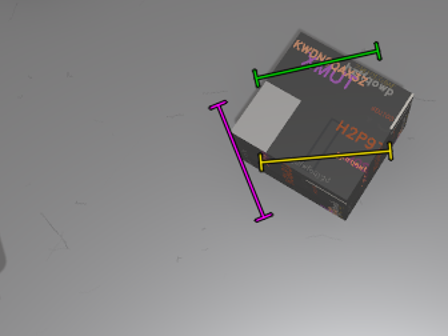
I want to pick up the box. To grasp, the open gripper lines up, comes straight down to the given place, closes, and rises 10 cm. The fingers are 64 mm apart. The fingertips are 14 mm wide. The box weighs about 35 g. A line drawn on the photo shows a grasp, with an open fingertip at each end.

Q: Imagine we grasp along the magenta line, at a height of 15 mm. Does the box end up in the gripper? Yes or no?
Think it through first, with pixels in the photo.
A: Open fingertips: (218, 104) and (263, 217)
Way in: clear.
The fingers overlap it by 22 mm from their tips.
They only catch its edge, so the first finger pushes it aside.
Answer: No
